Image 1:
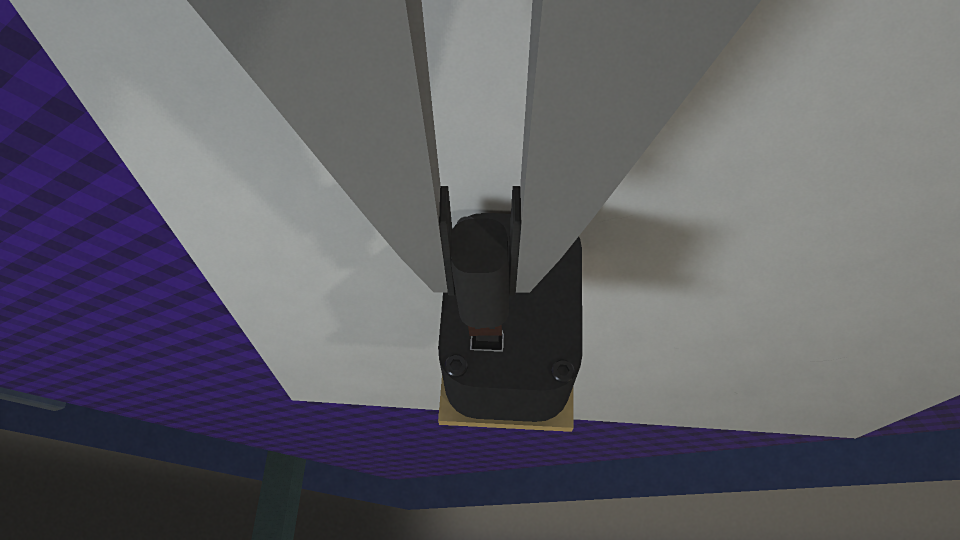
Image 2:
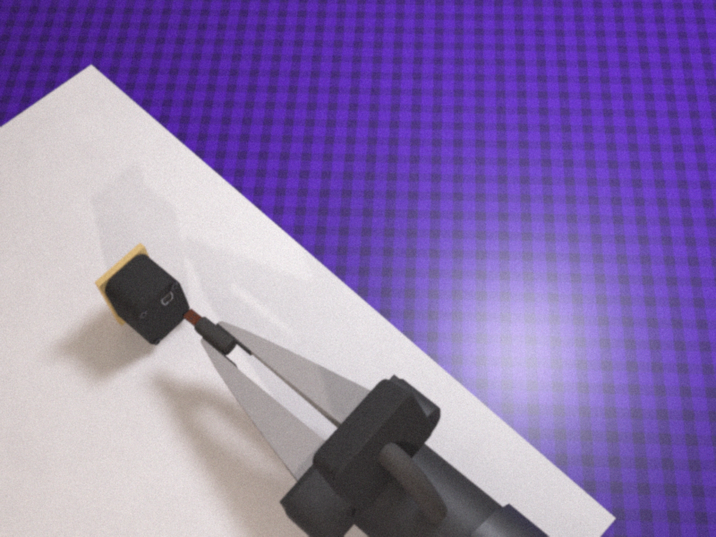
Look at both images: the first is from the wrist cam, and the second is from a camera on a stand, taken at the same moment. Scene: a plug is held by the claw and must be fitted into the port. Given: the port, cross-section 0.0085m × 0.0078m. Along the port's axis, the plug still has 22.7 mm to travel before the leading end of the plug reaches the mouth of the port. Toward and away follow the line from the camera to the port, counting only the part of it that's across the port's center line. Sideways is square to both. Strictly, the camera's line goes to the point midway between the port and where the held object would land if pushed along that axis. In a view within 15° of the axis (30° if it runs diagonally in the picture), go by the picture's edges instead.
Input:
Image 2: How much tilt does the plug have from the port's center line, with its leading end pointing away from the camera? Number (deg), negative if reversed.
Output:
0
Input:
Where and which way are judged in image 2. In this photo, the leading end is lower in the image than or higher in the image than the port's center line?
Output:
Higher
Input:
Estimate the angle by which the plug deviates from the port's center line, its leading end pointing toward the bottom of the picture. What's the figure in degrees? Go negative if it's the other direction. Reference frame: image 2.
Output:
+1
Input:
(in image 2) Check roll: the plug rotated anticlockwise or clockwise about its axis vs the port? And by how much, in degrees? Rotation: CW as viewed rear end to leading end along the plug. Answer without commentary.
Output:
Anticlockwise, 3 deg
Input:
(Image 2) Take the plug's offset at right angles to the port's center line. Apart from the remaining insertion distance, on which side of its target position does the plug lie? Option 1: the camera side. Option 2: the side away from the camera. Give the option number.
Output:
1
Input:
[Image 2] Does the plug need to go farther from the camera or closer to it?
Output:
Farther from the camera, by 4.6 mm.
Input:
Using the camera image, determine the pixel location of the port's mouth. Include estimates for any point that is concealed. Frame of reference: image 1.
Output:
(487, 336)
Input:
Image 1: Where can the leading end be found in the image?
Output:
(485, 322)
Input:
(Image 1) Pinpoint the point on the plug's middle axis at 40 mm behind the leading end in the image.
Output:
(479, 247)
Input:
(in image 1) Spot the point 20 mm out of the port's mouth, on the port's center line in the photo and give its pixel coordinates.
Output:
(487, 309)
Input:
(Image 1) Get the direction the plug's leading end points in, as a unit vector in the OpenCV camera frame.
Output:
[0.03, 0.44, 0.90]
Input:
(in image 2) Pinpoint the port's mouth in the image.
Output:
(167, 299)
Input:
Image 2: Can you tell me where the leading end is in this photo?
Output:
(188, 314)
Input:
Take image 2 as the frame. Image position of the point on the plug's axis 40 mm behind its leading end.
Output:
(229, 347)
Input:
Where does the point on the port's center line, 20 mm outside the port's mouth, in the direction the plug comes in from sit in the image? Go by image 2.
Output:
(186, 315)
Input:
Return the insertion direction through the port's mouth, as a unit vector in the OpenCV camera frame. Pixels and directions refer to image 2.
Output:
[-0.75, -0.56, 0.35]
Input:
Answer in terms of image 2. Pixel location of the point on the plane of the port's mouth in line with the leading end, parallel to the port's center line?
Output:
(166, 295)
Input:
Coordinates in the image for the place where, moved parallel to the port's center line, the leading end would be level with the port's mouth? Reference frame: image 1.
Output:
(486, 352)
